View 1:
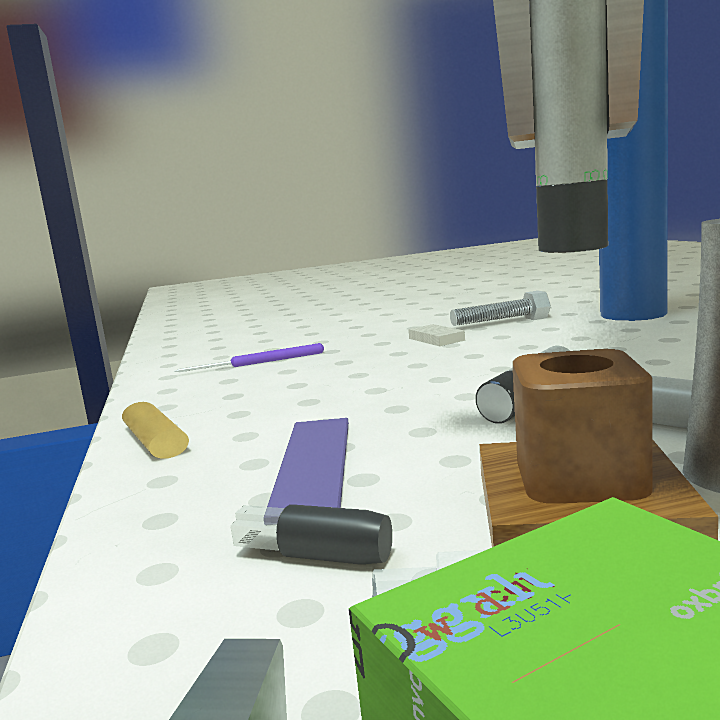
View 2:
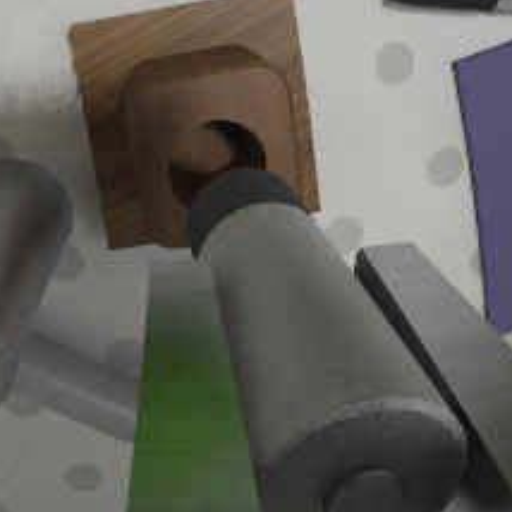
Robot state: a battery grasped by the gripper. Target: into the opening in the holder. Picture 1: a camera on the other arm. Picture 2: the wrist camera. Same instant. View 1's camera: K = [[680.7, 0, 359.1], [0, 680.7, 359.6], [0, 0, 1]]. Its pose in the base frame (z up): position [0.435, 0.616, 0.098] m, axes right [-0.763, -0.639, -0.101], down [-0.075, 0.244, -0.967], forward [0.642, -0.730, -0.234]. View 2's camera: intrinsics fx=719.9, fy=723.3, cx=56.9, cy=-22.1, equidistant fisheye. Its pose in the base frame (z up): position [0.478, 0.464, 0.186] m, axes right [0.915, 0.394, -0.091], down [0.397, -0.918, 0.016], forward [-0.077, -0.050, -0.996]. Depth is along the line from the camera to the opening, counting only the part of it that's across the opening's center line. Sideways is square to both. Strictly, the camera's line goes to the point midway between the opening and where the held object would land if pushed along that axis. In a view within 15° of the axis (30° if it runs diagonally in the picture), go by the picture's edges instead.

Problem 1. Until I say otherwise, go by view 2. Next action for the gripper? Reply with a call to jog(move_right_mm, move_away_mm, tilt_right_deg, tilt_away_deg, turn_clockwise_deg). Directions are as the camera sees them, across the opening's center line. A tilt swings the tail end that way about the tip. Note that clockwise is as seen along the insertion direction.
jog(-0.2, 0.4, 0, 0, 0)
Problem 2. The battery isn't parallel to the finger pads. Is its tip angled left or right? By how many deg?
0°
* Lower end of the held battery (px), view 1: (572, 249)
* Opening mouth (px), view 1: (576, 363)
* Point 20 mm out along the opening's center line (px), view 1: (574, 294)
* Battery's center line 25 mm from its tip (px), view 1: (570, 154)
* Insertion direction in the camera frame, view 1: [0.10, 0.97, 0.23]
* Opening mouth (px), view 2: (218, 168)
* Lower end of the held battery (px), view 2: (244, 221)
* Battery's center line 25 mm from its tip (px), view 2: (273, 288)
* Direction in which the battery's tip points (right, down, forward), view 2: [0.10, -0.01, 1.00]
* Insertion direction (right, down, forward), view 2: [0.09, -0.02, 1.00]
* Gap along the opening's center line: 32.7 mm
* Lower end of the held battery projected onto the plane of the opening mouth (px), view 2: (218, 166)
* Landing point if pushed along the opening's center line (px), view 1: (576, 364)
